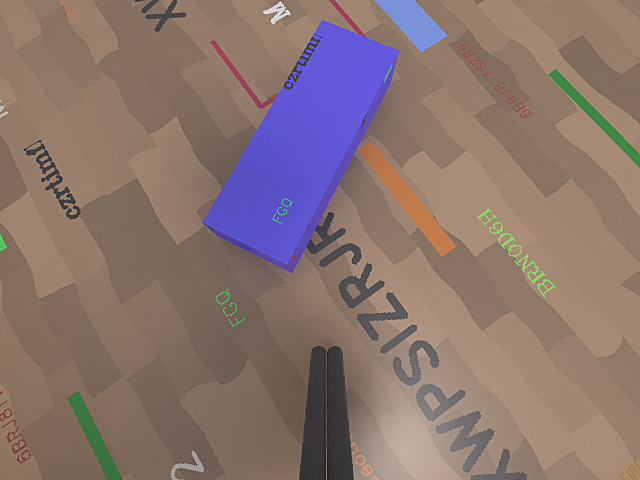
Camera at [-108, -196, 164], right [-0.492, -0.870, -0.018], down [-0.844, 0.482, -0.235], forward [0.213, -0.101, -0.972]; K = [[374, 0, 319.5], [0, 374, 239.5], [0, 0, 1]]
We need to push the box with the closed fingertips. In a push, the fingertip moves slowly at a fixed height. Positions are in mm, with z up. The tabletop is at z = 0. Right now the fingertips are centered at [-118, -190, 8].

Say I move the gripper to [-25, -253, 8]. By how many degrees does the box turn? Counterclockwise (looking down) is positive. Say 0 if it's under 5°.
9
